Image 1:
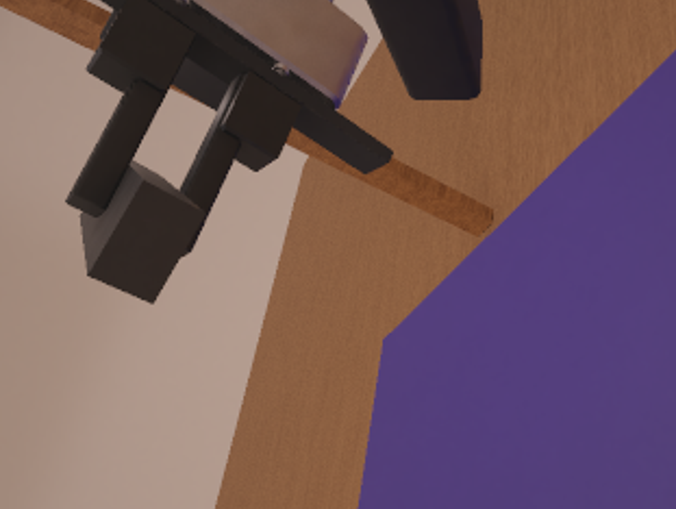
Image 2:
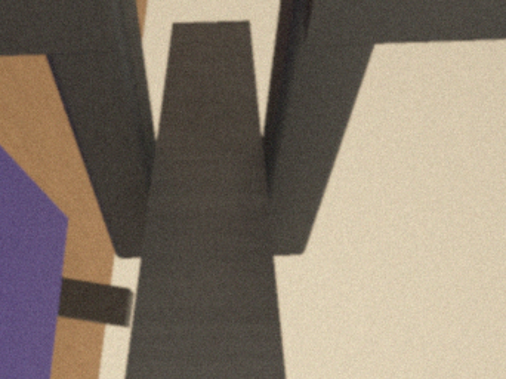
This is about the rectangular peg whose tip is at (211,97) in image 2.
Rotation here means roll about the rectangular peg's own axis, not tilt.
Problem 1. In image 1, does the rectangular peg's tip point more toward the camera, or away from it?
Toward
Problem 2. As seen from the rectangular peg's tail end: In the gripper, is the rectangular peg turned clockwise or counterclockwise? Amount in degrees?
0°
